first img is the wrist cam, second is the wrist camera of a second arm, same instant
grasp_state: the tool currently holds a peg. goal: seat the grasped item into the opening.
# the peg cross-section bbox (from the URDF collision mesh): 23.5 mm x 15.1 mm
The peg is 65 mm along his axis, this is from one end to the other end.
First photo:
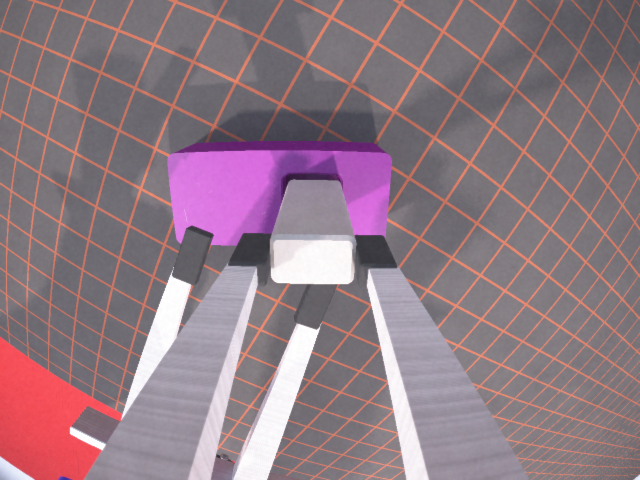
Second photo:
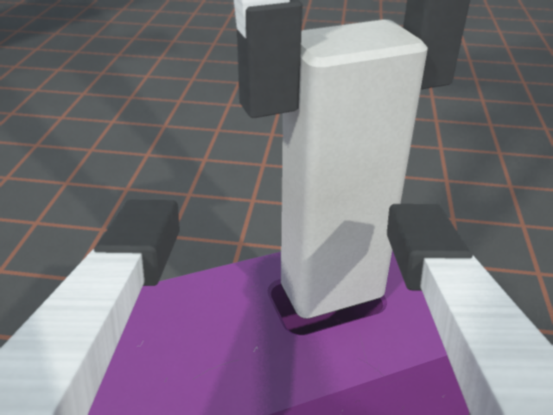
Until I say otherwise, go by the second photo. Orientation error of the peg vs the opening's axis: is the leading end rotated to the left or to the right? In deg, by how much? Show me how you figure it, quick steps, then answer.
Leading end at [332, 289]
50 mm back along its center line: [348, 112]
If it were straight, that would be at [349, 113]
The difference has a component of 1.5 px to the left
At about 5.07 px/mm, that's 1.5 / 5.07 = 0.3 mm
Its tail end leans asin(0.3 / 50) = 0° that way
=> 0°

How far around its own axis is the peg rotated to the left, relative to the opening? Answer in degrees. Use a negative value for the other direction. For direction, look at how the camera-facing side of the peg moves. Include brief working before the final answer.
Across its leading end, its midline runs from [293, 300] to [369, 279]
Matched to the opening, that would run from [293, 300] to [369, 279]
So it's rolled about 0°
=> 0
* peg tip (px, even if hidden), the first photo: [314, 195]
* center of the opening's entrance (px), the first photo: [311, 193]
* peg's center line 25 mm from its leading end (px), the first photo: [313, 213]
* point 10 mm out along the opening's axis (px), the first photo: [311, 200]
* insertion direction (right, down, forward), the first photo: [0.01, -0.40, 0.92]
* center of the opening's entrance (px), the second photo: [326, 296]
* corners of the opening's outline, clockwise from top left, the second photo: [266, 285], [356, 261], [389, 307], [292, 336]
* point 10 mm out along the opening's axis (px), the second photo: [329, 267]
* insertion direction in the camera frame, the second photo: [-0.01, 0.79, 0.62]
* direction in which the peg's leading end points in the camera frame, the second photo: [-0.01, 0.79, 0.61]
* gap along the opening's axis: 2.3 mm
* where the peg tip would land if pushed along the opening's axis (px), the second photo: [331, 295]
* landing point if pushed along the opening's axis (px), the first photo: [314, 194]

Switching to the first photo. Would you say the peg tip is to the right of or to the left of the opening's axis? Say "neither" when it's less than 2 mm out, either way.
neither

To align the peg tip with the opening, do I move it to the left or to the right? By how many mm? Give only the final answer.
left, 1.2 mm
